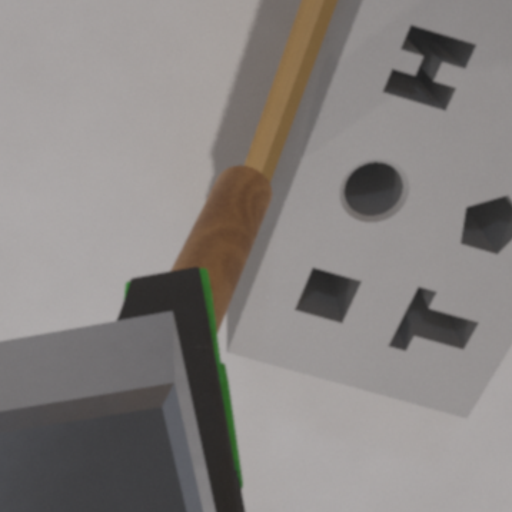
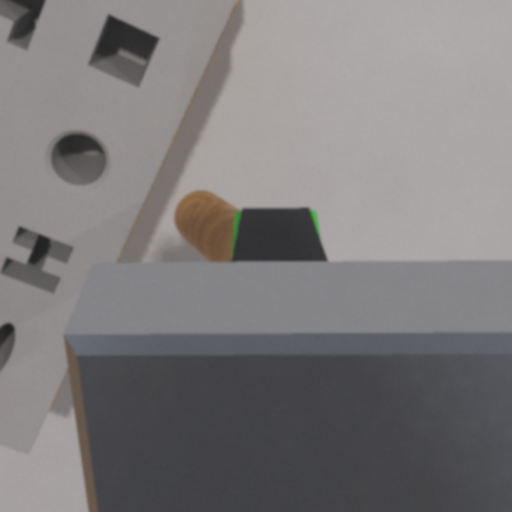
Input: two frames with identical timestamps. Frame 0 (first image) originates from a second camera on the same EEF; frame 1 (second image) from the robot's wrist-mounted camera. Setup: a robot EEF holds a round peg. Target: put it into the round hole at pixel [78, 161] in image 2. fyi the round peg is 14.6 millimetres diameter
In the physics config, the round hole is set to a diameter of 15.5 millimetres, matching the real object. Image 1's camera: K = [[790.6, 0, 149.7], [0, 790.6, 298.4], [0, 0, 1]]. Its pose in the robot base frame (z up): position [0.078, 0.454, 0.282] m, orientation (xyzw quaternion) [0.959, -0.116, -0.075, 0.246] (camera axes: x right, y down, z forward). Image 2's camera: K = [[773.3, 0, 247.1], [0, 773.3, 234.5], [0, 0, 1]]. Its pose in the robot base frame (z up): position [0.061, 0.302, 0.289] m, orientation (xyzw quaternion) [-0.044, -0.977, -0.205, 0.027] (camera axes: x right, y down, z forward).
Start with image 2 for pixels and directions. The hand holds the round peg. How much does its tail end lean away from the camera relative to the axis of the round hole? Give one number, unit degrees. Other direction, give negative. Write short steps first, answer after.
Tip at (199, 215)
20 mm back along its center line: (221, 232)
If it were straight, that would be at (200, 245)
The difference has a component of 14.7 px toward the camera
At about 3.69 px/mm, that's 14.7 / 3.69 = 4.0 mm
Its tail end leans asin(4.0 / 20) = 12° that way, so its tip points away from the camera
So: -12
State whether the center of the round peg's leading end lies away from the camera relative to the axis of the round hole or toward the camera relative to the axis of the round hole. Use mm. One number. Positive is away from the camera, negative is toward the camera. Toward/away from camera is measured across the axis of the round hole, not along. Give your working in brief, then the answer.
Image 2: tip at (199, 215), round hole at (78, 161)
Image 1: tip at (244, 188), round hole at (374, 191)
Let g be the gap along the axis, d the offset away from image 2's camera, and s the offset to the right in image 2
s ≈ 35.3 mm
In image 2 it looks 0.8 mm out along the axis: 0.34 g + 0.92 d - 0.22 s = 0.8
In image 1 it looks -13.6 mm out along the axis: 0.4 g - 0.79 d - 0.46 s = -13.6
Solving: g = 14.4 mm, d = 4.0 mm
So: 4.0
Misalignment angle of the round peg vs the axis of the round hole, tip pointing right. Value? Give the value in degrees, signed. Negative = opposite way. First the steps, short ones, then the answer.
Tip at (199, 215)
20 mm back along its center line: (221, 232)
If it were straight, that would be at (200, 245)
The difference has a component of 18.7 px right
At about 3.99 px/mm, that's 18.7 / 3.99 = 4.7 mm
Its tail end leans asin(4.7 / 20) = 14° that way, so its tip points left
So: -14
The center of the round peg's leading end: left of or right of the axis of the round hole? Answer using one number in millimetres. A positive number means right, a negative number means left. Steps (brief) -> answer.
Tip at (199, 215), round hole at (78, 161)
Gap along the axis ≈ 14.4 mm
Pushed straight in, it lands at (198, 197)
Its miss has a component of 124.9 px right
Scale that way ≈ 3.54 px/mm
Offset = 124.9 / 3.54 = 35.3 mm
So: 35.3
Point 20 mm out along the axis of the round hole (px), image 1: (387, 221)
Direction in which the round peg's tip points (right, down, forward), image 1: [0.32, -0.62, 0.71]
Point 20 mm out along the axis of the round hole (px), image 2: (67, 185)
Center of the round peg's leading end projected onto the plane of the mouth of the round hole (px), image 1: (243, 169)
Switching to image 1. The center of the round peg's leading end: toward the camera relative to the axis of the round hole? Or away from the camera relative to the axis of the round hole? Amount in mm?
15.8 mm toward
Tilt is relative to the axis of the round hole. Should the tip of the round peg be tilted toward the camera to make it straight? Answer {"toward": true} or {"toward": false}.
{"toward": false}
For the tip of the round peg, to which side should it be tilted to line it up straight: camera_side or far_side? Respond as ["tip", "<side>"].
["tip", "far_side"]
